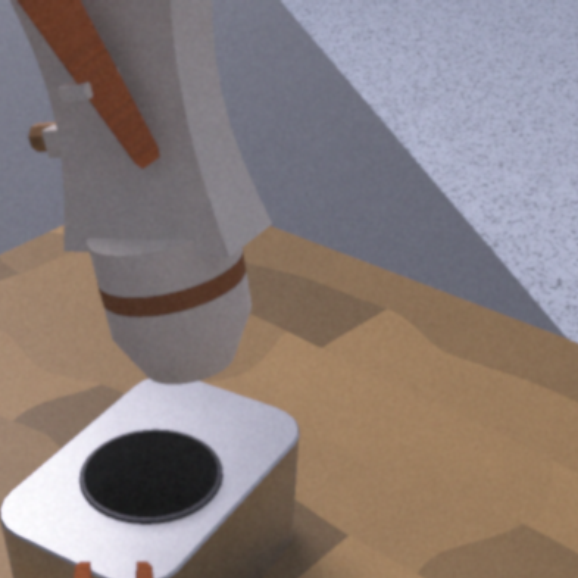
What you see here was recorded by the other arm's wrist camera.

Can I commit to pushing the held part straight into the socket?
No. Tilt the held part's top 9 deg right and 8 deg toward the camera, pivoting on its lower end. Move the held part 11 mm left and 6 mm away from the camera. Then push it straight in.
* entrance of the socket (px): (150, 472)
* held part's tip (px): (189, 361)
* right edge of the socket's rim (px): (217, 468)
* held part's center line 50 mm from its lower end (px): (140, 131)
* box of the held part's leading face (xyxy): [145, 340, 234, 384]
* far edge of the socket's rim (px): (149, 431)
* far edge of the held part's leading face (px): (188, 342)
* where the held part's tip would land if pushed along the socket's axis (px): (193, 485)
